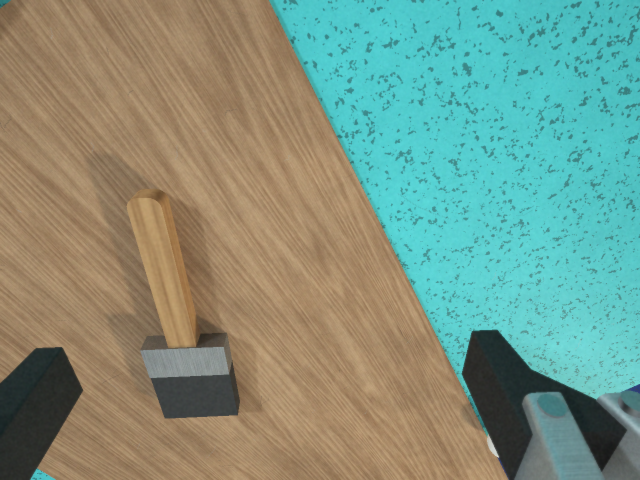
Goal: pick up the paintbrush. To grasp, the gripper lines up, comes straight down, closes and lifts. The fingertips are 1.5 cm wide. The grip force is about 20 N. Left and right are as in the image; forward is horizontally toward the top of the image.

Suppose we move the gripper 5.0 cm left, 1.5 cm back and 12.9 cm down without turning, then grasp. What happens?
It's held firmly, and lifts cleanly.
